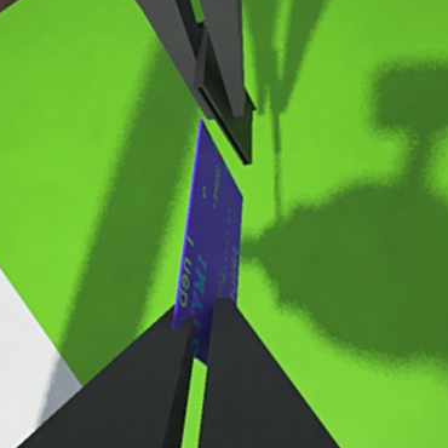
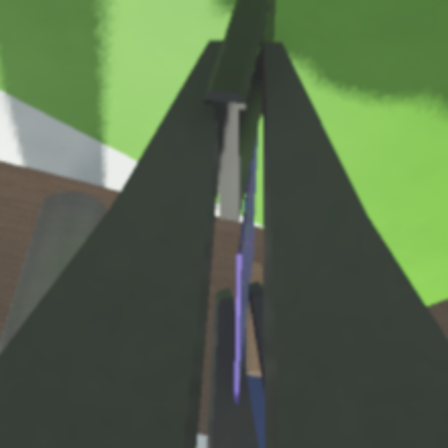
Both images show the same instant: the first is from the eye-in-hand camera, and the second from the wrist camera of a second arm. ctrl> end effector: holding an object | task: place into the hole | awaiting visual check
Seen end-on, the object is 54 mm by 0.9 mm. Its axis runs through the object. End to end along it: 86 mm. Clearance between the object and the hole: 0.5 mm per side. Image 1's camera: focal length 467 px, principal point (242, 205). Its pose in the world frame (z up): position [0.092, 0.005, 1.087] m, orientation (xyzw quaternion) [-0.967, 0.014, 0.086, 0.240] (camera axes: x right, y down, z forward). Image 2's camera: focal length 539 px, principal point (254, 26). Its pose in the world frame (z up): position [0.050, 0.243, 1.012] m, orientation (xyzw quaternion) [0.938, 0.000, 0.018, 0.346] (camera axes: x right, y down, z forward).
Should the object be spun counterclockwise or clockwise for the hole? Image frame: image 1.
Counterclockwise
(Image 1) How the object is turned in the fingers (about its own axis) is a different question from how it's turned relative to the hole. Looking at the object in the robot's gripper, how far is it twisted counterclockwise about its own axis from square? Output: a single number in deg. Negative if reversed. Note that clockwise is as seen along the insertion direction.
18.7
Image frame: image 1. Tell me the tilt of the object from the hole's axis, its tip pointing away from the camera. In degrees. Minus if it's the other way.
2.6
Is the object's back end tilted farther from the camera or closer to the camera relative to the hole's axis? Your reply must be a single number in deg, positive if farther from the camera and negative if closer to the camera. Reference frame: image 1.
-2.6
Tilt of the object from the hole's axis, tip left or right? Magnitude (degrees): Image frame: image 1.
1.7 degrees right
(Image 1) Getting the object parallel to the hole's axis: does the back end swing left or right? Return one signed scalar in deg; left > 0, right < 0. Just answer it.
-1.7
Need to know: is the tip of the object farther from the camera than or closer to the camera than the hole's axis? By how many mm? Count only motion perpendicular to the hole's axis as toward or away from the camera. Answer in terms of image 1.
0.1 mm closer
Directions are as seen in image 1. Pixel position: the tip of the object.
(224, 161)
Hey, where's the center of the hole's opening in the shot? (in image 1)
(225, 129)
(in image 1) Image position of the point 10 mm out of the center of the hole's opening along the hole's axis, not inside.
(224, 147)
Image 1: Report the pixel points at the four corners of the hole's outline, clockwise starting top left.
(197, 88), (202, 87), (248, 163), (245, 163)
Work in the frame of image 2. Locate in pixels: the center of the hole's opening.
(250, 122)
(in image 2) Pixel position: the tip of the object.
(250, 166)
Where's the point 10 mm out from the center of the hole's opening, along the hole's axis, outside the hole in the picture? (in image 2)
(250, 147)
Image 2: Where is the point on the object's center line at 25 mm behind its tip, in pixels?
(248, 221)
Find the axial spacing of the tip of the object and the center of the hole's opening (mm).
17.8
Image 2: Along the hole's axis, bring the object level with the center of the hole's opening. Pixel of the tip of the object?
(250, 122)
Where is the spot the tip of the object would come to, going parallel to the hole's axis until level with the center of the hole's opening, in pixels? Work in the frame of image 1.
(225, 129)
